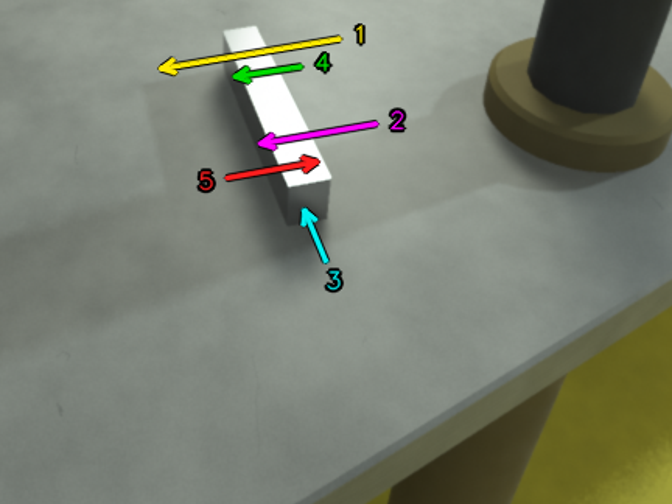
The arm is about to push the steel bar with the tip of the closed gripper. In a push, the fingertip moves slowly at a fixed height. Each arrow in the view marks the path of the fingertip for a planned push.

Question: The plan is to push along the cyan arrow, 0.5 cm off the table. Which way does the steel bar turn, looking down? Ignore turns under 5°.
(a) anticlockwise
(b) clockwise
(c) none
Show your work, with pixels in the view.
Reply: The push goes from [325, 261] to [304, 210].
In the view, it goes mostly up.
The center of mass is at [269, 115]. Projected to the push's height, it's at [269, 126].
The push's line passes through the center of mass.
Pushing up, through the center of mass, slides it with almost no turn.
Answer: c
